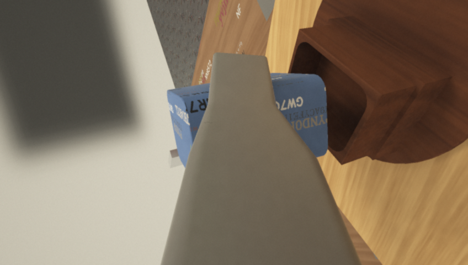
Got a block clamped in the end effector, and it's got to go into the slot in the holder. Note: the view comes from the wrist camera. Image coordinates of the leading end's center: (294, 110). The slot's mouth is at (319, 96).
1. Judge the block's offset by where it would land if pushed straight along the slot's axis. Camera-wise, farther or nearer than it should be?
Farther
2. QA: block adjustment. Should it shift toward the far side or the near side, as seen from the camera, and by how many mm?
Near side, 3.4 mm
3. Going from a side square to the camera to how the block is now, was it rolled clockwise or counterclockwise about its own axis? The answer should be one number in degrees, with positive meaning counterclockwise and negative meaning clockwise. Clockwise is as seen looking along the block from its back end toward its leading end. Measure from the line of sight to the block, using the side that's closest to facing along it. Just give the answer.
-14.8
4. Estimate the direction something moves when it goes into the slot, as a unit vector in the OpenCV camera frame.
[0.91, -0.24, 0.34]
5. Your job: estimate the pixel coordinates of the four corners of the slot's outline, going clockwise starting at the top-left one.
(300, 36), (373, 96), (339, 158), (284, 95)
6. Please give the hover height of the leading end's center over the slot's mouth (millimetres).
12.1 mm
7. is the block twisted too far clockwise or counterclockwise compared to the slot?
counterclockwise
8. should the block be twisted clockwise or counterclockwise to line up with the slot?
clockwise
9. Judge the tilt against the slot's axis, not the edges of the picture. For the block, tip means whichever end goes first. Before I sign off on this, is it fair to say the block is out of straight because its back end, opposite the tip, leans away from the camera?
Yes
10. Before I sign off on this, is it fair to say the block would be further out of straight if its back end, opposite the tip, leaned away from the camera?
Yes
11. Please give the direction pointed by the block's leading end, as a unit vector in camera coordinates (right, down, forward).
[0.93, -0.21, 0.31]
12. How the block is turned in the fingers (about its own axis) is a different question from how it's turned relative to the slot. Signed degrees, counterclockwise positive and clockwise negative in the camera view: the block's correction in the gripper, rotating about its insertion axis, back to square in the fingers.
-31.5°
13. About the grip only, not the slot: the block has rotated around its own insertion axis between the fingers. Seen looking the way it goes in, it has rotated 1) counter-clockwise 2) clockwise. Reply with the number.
1
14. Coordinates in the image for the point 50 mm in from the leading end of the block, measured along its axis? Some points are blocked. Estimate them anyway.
(182, 134)
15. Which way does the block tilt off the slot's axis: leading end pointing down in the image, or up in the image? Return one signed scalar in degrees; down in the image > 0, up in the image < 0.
1.8
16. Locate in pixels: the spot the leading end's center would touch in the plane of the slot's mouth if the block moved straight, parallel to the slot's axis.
(316, 105)
